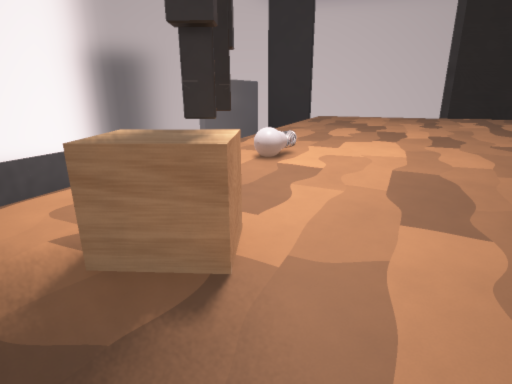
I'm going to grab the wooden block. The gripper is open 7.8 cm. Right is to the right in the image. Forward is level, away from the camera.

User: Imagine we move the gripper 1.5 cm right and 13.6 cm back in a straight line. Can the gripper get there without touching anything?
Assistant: Yes.
